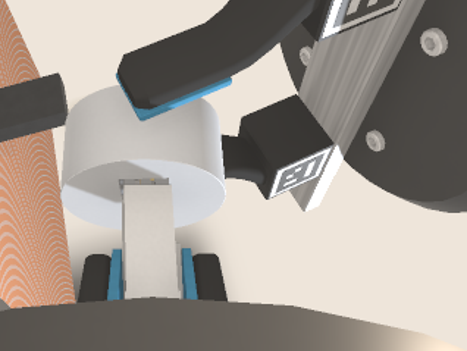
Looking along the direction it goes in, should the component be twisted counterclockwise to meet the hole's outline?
Yes.
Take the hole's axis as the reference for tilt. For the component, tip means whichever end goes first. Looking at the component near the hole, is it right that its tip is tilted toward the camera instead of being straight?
Yes
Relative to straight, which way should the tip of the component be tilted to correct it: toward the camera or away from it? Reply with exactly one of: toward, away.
away
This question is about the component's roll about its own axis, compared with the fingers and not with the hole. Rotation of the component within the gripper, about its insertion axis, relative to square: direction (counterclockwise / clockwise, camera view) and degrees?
clockwise, 5°
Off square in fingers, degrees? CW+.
+5°
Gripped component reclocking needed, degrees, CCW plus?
+5°
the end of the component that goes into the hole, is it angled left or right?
left
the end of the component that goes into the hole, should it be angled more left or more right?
right
